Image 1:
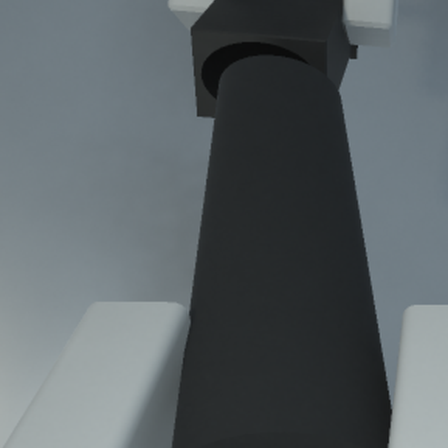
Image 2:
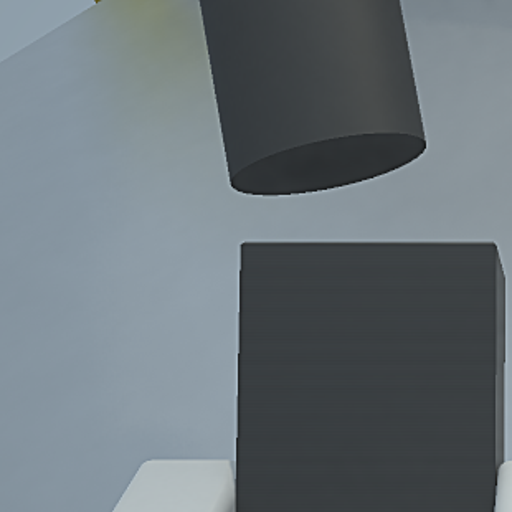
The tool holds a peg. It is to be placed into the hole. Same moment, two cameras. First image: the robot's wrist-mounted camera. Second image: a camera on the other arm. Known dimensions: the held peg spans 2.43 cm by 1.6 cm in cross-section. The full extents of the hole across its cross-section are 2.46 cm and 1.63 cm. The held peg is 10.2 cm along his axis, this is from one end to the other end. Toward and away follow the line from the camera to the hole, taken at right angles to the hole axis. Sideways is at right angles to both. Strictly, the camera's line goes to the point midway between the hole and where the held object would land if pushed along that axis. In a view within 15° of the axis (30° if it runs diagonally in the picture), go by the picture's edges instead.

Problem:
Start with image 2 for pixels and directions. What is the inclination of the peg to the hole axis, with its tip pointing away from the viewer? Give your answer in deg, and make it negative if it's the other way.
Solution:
-2.6
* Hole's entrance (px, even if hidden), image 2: (384, 259)
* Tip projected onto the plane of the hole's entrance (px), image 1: (290, 75)
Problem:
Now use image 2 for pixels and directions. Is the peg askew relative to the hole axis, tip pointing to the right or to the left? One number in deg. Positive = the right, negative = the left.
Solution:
10.4
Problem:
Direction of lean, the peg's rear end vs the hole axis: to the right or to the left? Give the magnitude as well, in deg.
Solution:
Left, 10.4 degrees
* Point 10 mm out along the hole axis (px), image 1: (250, 98)
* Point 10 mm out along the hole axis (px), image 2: (385, 176)
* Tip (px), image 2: (328, 166)
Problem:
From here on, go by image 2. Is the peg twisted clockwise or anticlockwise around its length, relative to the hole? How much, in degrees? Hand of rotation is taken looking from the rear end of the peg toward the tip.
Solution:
Clockwise, 13.7 degrees
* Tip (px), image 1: (281, 95)
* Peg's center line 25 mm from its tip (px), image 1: (282, 151)
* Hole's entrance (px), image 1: (260, 79)
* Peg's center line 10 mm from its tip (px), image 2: (314, 84)
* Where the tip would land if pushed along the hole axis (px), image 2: (327, 256)
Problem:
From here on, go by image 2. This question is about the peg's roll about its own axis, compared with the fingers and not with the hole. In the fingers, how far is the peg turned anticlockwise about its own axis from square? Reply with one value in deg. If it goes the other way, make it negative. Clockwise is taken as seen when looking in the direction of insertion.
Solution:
-18.4
